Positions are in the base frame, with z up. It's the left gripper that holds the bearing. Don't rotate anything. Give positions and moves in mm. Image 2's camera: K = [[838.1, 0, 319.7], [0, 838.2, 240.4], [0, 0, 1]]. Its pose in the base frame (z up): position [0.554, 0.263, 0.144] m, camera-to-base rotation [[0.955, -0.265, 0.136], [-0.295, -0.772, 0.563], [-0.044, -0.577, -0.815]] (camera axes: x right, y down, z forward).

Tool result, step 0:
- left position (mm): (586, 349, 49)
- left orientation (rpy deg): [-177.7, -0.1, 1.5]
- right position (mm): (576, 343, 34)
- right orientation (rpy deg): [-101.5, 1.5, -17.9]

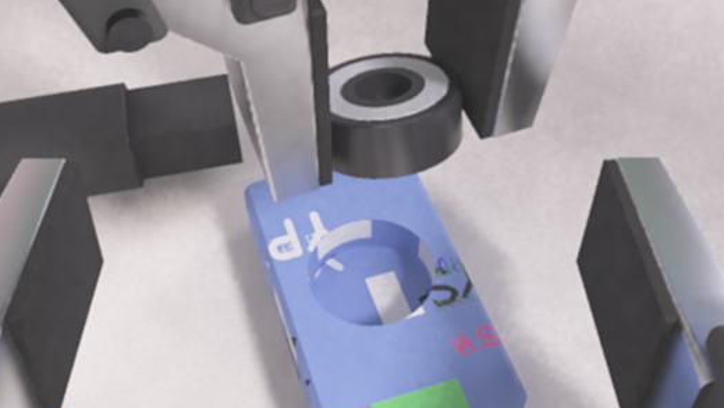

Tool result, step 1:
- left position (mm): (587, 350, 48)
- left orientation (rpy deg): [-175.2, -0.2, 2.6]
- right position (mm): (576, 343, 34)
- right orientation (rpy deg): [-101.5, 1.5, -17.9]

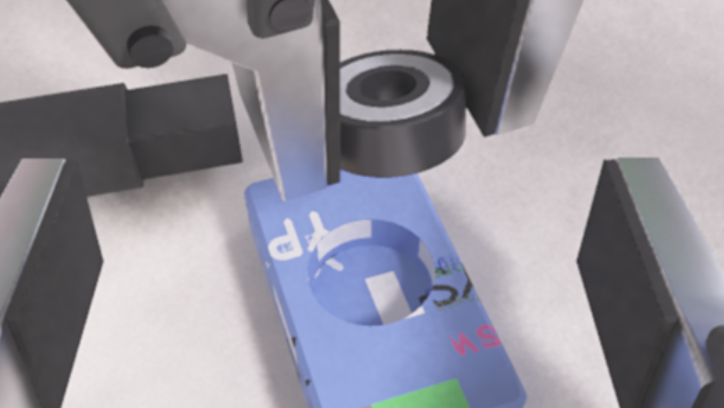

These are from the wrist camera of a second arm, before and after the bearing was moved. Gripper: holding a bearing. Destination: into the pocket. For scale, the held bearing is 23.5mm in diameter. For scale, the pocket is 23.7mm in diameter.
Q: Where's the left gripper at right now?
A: (587, 350, 48)
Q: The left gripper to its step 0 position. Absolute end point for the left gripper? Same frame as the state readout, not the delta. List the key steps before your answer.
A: Now at (587, 350, 48)
Move by (-1, -1, 1)
x: 587 - 1 = 586
y: 350 - 1 = 349
z: 48 + 1 = 49
Answer: (586, 349, 49)
